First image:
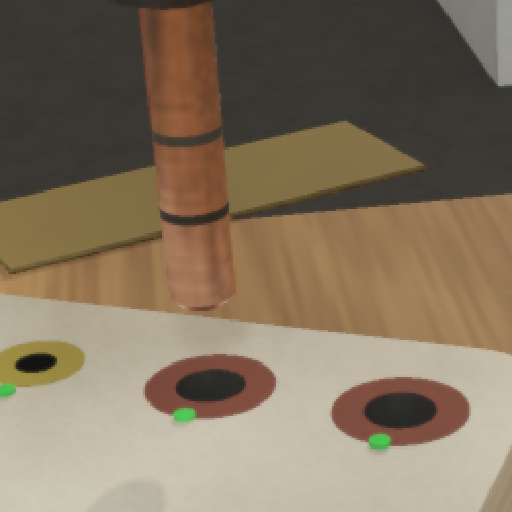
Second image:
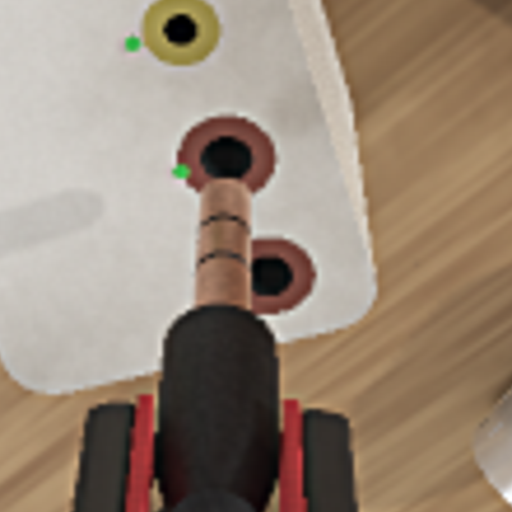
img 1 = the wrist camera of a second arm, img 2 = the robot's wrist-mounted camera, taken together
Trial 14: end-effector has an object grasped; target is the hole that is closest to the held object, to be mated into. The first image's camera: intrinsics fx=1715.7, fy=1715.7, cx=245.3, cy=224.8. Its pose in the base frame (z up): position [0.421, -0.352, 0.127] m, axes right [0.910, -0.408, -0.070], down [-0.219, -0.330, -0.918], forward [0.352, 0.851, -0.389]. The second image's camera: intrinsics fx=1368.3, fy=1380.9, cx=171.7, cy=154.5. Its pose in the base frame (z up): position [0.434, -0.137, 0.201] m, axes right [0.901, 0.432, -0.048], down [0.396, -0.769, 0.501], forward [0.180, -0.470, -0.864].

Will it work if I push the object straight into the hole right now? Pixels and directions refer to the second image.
Yes. It's lined up and straight, so push it straight in.
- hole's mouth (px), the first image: [210, 385]
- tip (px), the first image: [202, 301]
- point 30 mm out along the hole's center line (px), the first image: [183, 86]
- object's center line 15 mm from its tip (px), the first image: [189, 150]
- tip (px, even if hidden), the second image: [225, 196]
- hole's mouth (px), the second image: [226, 159]
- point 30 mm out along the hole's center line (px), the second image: [222, 298]
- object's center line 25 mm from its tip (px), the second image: [221, 320]
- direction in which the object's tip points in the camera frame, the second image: [0.05, -0.50, 0.86]
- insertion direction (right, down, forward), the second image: [0.05, -0.50, 0.86]
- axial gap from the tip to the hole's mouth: 9.0 mm
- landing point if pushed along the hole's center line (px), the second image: [226, 159]
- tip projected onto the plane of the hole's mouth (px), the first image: [210, 385]
